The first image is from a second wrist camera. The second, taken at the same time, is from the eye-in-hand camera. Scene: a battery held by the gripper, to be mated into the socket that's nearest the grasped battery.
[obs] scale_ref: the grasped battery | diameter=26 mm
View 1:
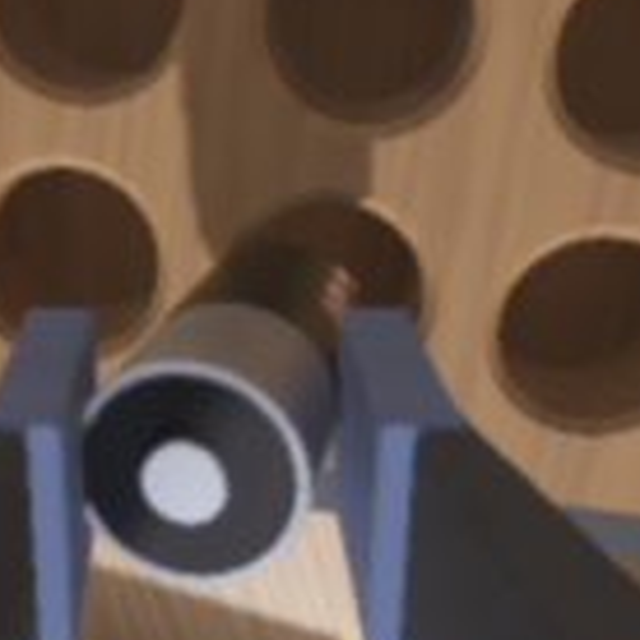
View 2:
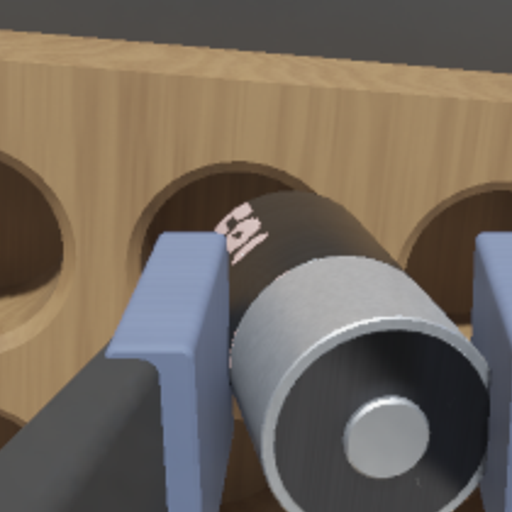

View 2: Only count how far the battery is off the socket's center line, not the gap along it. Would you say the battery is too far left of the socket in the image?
No
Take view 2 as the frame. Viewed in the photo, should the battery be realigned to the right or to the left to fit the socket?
Left
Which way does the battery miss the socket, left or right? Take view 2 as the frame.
right
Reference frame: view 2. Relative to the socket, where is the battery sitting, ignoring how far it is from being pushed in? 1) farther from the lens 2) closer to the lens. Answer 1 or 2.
2
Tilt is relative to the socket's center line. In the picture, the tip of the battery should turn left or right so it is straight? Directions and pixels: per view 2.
right
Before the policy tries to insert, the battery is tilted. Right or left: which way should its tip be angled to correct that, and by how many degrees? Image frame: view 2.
Right, 7 degrees
